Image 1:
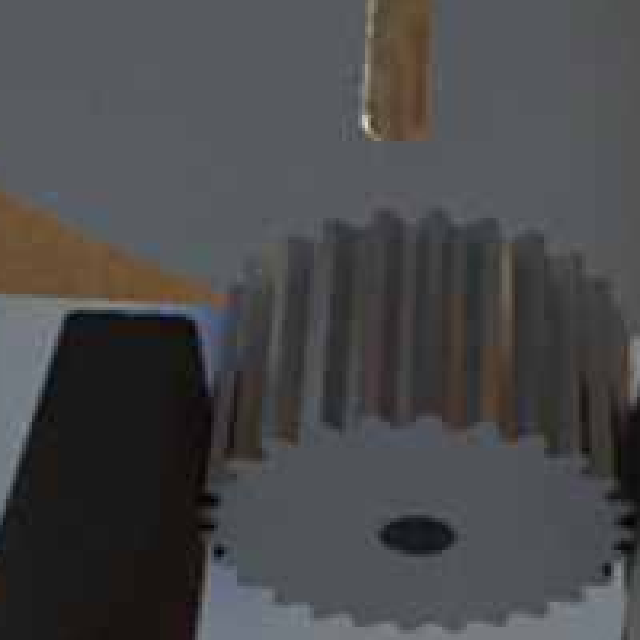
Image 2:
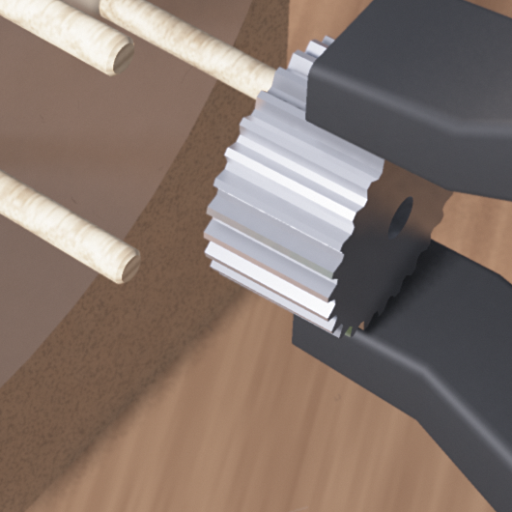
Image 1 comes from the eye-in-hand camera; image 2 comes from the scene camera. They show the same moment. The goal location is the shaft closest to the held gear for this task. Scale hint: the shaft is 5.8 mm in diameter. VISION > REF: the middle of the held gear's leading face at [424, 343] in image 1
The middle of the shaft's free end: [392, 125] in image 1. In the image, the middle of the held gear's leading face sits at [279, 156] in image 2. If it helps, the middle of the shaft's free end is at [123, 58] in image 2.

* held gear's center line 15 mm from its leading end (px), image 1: [419, 498]
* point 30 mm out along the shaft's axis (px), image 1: [375, 403]
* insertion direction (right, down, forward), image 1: [0.02, -0.87, 0.50]
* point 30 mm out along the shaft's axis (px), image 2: [308, 159]
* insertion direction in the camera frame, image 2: [-0.82, -0.44, 0.37]
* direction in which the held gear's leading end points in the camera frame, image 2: [-0.84, -0.42, 0.34]
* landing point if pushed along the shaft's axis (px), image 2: [130, 74]
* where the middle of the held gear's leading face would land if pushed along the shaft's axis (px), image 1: [435, 118]
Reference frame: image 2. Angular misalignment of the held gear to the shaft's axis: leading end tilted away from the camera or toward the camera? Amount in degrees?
toward, 2°
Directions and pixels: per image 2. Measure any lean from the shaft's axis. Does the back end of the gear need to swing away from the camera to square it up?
No
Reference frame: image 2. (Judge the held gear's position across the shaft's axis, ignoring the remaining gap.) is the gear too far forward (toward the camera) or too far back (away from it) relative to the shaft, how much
too far back, 3.8 mm
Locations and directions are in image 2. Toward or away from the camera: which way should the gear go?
Toward the camera
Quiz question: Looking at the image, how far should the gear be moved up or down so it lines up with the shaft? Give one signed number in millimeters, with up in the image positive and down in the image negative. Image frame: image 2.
+1.4 mm
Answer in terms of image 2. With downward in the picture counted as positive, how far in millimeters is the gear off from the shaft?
+1.4 mm
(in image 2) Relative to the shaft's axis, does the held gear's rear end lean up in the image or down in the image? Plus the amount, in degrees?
up, 2°
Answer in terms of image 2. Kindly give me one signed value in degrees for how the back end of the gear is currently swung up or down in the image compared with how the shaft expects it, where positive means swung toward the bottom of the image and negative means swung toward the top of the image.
-2°
